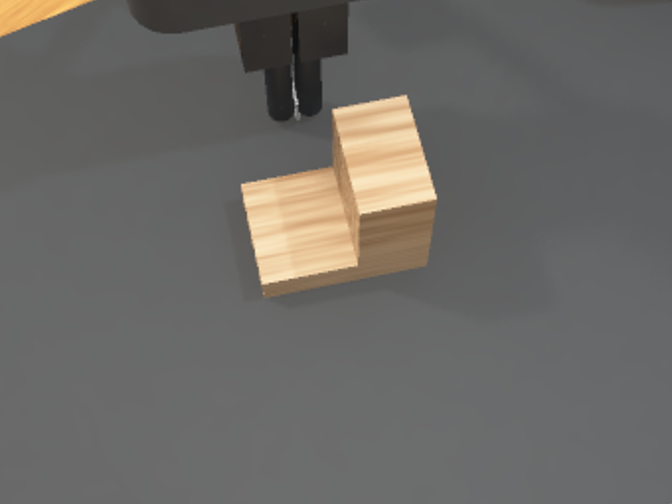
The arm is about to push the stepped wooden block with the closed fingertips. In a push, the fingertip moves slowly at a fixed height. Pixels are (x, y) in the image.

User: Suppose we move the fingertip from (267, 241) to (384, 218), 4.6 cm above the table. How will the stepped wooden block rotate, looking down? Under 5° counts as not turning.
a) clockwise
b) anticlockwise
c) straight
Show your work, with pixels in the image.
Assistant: In the image, it goes mostly right.
The center of mass is at (360, 200). Projected to the push's height, it's at (361, 181).
The push's line passes below the center of mass.
Pushing right, below the center of mass, turns it counterclockwise.
Answer: b
